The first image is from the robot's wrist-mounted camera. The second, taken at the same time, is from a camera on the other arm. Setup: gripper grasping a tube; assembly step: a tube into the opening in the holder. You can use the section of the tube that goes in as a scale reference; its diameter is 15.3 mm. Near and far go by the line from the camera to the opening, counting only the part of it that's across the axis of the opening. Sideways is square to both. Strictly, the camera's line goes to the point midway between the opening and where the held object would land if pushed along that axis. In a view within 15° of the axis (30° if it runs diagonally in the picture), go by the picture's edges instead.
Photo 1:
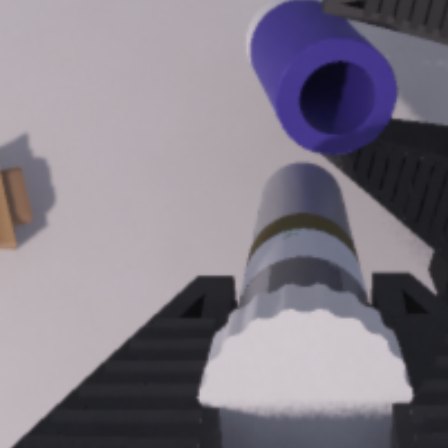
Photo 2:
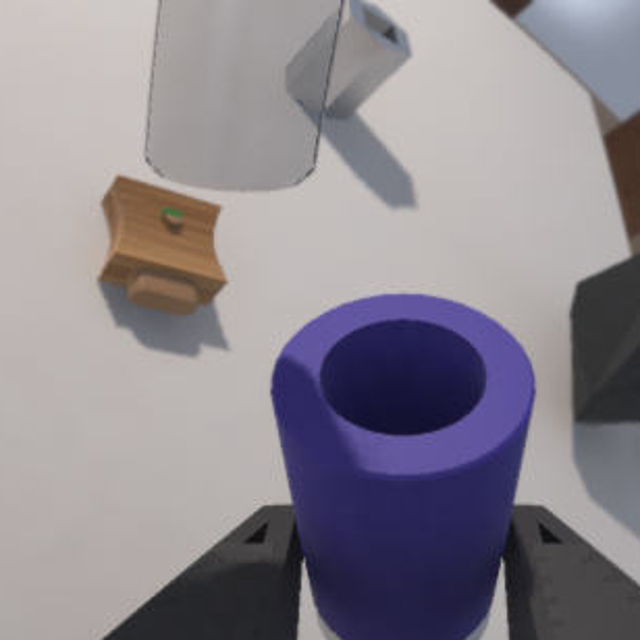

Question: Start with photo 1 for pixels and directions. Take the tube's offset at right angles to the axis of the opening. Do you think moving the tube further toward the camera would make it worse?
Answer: No
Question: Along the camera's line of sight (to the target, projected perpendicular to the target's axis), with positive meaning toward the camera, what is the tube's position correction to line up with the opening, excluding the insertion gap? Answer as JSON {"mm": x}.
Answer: {"mm": 7}
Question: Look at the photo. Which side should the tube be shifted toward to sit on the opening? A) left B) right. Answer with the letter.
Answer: B
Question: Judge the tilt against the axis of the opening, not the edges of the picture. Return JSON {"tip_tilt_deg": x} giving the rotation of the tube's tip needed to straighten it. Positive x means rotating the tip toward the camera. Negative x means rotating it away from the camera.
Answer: {"tip_tilt_deg": 18}
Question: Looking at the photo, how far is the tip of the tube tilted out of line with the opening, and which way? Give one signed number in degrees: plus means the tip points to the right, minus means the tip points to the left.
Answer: 3°
